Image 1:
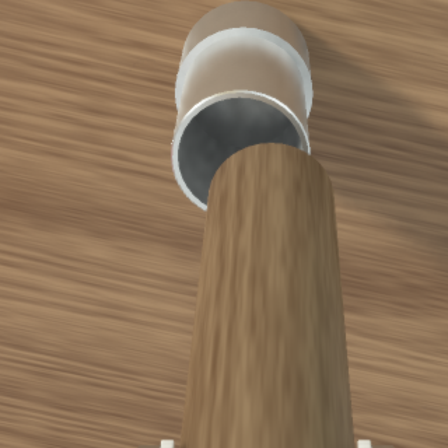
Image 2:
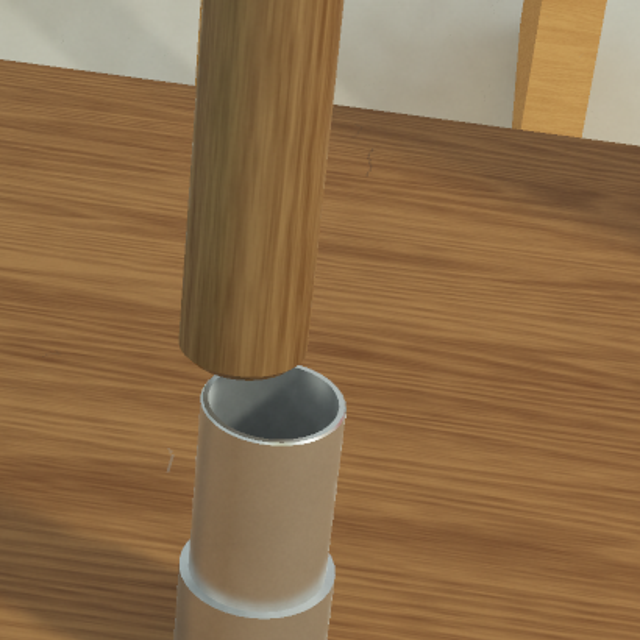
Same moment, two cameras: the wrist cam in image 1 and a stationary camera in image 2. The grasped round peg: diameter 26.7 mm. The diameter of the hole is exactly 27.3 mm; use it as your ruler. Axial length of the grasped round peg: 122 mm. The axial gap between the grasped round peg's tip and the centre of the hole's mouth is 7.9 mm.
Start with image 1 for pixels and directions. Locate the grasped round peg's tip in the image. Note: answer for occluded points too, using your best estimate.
[271, 196]
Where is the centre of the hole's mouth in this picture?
[240, 157]
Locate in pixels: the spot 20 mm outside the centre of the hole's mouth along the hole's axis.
[238, 192]
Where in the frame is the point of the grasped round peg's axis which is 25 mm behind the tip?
[270, 253]
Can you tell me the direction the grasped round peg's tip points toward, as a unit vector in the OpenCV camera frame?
[0.01, -0.42, 0.91]
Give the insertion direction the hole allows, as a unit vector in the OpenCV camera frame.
[0.00, -0.35, 0.94]
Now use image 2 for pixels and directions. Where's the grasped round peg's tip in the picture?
[242, 352]
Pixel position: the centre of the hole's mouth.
[273, 400]
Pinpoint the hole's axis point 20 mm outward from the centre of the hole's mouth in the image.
[281, 319]
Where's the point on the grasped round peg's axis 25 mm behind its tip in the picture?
[251, 244]
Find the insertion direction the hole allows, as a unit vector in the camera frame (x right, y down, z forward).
[-0.09, 0.83, 0.56]
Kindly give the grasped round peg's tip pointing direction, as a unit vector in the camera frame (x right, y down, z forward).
[-0.09, 0.87, 0.49]
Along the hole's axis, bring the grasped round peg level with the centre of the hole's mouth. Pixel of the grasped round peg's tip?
[239, 384]
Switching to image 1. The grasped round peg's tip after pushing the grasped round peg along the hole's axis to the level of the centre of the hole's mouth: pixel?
[271, 182]
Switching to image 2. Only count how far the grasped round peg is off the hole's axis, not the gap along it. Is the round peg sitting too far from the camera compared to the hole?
Yes
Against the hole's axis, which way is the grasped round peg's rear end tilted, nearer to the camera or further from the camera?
Further
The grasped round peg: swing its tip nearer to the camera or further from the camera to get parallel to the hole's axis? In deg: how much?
4° further
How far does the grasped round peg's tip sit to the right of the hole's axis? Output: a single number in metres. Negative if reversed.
-0.0074
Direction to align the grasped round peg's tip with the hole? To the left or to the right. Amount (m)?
0.0074 m right
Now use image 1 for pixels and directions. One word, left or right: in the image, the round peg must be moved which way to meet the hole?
left
